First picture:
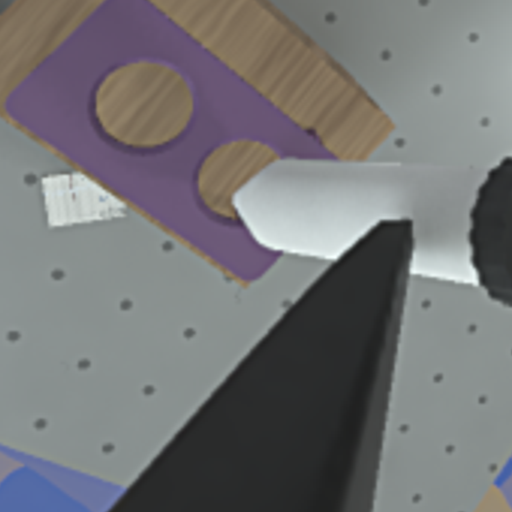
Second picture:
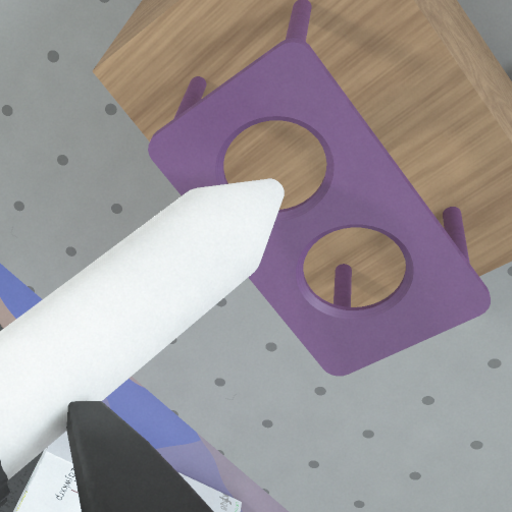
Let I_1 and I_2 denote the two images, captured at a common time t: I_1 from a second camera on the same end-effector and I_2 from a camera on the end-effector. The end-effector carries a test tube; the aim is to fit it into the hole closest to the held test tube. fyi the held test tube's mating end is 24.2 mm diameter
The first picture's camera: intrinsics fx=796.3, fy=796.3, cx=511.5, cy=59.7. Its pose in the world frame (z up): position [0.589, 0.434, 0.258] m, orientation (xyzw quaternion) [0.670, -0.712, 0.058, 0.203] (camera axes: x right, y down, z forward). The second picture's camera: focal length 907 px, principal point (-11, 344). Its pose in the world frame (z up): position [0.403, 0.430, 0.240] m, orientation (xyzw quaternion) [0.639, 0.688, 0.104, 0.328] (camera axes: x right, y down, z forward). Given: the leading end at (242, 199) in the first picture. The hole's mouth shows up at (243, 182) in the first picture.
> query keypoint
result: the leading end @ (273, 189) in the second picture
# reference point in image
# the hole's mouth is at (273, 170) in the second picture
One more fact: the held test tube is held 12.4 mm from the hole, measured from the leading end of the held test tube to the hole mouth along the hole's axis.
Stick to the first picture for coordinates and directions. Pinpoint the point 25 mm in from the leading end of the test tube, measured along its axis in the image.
(293, 204)

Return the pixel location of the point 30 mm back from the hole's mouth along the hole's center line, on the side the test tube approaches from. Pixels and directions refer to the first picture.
(249, 219)

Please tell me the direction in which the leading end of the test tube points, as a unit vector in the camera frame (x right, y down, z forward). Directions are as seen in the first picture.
[-0.76, 0.05, 0.65]

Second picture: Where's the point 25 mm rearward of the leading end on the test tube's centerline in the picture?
(208, 241)

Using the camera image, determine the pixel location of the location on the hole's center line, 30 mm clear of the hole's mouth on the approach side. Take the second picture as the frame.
(262, 225)

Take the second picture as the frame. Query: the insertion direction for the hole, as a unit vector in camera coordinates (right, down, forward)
[0.32, -0.56, 0.76]

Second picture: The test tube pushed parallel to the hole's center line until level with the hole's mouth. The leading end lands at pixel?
(277, 168)

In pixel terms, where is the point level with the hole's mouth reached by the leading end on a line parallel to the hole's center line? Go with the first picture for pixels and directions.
(240, 184)

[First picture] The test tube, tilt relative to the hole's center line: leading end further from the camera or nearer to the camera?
Further

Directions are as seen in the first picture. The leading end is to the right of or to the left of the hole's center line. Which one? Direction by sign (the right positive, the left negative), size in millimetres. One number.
-0.9

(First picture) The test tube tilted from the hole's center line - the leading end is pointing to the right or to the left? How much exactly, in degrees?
30° left

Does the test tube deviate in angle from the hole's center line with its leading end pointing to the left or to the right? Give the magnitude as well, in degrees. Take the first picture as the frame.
30° left

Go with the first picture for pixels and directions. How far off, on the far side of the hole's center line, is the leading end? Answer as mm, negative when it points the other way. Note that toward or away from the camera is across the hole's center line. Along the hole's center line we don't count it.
0.6
